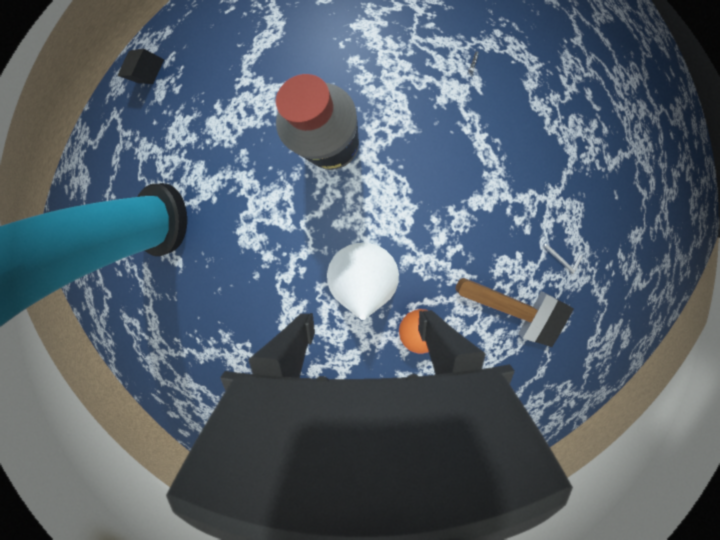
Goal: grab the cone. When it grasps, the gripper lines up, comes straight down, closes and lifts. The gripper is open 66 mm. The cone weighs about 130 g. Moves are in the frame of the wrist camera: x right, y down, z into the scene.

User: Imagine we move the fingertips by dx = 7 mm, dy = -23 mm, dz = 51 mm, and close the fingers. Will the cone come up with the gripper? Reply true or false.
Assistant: false

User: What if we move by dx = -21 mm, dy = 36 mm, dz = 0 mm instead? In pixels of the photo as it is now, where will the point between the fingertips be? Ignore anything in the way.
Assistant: (333, 375)

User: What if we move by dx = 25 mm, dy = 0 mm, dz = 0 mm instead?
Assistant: (405, 321)

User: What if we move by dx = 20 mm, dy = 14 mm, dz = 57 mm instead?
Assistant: (387, 324)

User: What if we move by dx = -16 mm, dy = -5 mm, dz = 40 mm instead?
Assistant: (344, 305)

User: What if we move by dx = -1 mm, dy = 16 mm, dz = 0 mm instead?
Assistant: (364, 346)

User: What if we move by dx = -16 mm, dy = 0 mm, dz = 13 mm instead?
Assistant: (341, 318)

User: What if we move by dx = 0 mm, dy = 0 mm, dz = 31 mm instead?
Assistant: (365, 313)

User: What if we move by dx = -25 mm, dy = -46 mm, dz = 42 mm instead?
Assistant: (332, 253)
